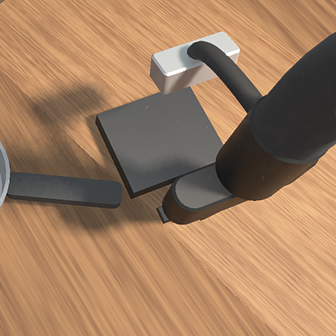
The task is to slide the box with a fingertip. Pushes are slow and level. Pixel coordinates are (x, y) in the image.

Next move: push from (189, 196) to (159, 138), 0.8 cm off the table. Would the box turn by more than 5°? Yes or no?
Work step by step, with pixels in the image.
In the image, it goes mostly up.
The center of mass is at (160, 138).
The push's line passes through the center of mass.
Pushing up, through the center of mass, slides it with almost no turn.
Answer: No
